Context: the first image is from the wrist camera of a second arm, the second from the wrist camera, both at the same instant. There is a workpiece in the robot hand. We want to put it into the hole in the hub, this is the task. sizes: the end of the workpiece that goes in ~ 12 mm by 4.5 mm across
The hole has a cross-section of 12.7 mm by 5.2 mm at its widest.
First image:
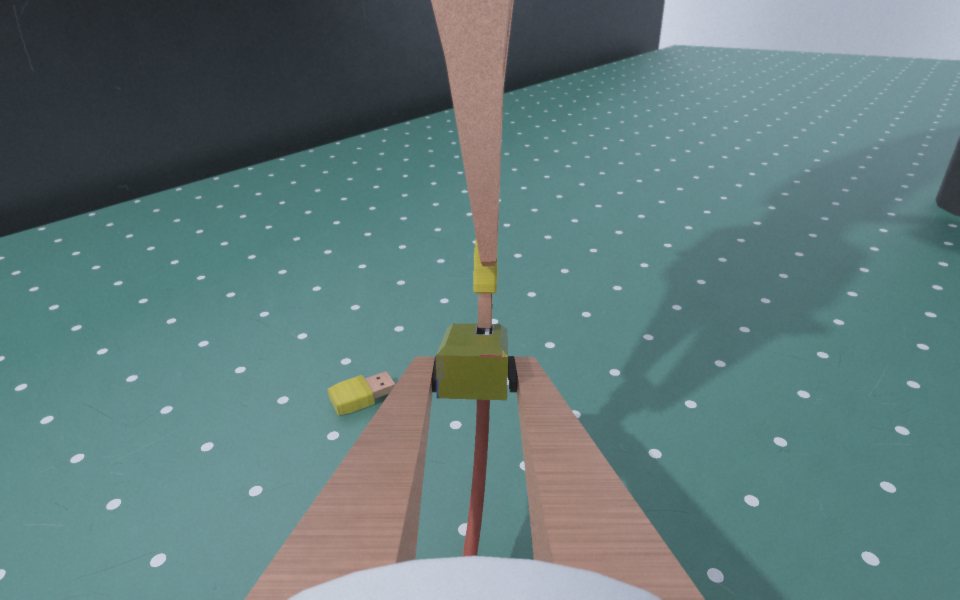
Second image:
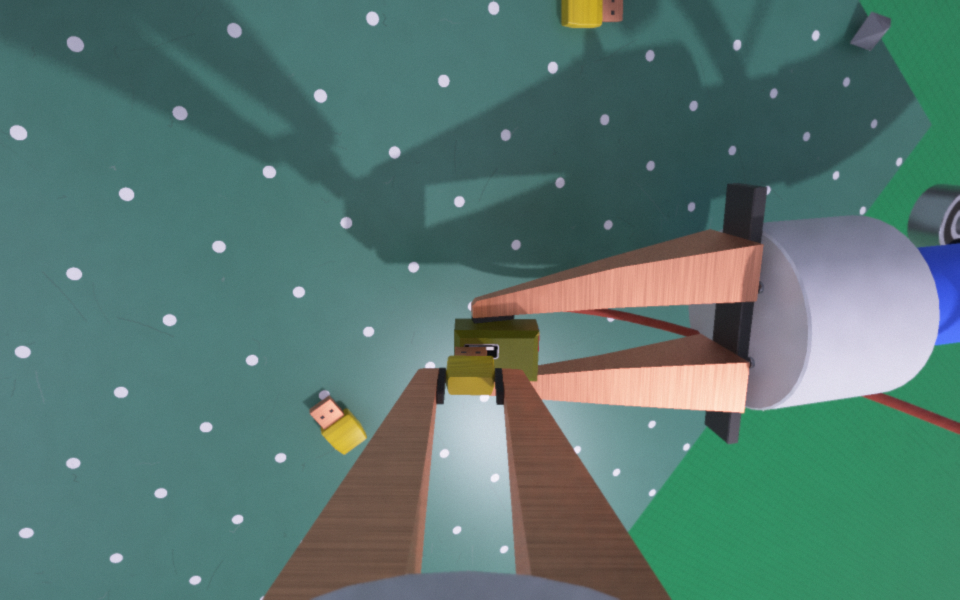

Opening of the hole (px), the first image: [484, 329]
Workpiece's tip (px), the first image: [485, 323]
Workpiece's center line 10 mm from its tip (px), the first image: [485, 295]
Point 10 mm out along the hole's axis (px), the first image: [485, 300]
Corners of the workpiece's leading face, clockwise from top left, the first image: [479, 319], [492, 320], [491, 328], [477, 328]
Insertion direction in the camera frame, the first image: [-0.01, 0.98, 0.20]
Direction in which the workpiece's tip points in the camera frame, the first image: [-0.01, 0.98, 0.19]
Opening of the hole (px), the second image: [481, 351]
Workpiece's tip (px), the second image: [470, 352]
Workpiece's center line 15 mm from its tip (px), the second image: [470, 368]
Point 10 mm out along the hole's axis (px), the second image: [481, 361]
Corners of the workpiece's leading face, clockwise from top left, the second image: [455, 346], [486, 346], [486, 357], [455, 357]
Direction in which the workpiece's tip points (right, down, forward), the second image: [0.00, -0.29, 0.96]
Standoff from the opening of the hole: 1.0 mm
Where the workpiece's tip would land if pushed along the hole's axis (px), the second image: [470, 351]
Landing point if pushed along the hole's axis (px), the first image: [485, 326]

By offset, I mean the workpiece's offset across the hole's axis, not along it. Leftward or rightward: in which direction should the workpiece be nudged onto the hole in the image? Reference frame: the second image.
Rightward

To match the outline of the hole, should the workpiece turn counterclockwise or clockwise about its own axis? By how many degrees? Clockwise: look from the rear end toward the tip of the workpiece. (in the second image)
0°

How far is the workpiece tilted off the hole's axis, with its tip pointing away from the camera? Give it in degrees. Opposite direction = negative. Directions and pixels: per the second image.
0

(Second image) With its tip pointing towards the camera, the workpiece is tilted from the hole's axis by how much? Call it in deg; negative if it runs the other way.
0
